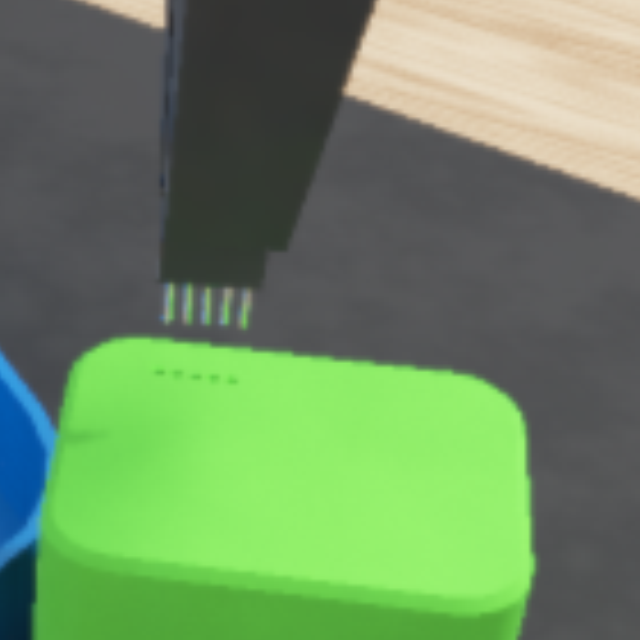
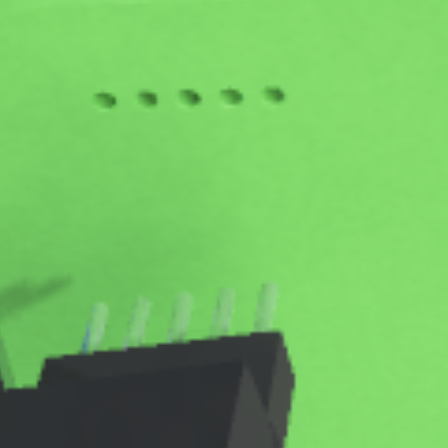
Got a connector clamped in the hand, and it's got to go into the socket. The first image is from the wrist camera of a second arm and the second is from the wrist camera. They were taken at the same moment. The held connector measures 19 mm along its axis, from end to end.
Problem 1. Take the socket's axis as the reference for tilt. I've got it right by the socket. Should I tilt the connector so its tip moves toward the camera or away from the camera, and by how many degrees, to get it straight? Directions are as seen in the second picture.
Tip toward the camera, 8°
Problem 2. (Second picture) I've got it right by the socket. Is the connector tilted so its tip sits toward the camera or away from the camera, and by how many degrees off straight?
Tip away from the camera, 8°
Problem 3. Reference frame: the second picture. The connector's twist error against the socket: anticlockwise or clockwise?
The twist error is anticlockwise.
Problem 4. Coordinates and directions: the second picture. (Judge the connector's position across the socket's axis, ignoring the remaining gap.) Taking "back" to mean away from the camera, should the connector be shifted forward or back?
forward
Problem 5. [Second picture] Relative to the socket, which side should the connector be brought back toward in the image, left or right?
Left
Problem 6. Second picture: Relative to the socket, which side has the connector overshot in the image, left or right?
Right
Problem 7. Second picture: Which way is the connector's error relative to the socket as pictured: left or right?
Right
